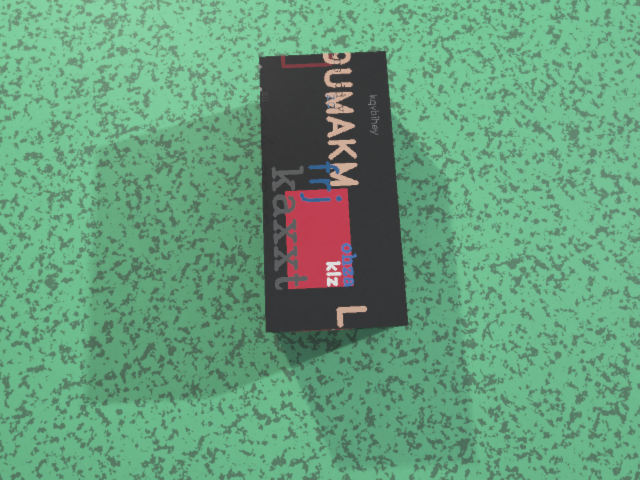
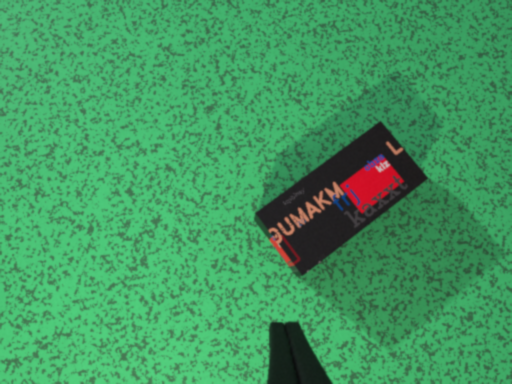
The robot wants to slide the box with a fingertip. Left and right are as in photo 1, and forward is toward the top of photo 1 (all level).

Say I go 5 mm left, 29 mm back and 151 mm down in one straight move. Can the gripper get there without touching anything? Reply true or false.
true
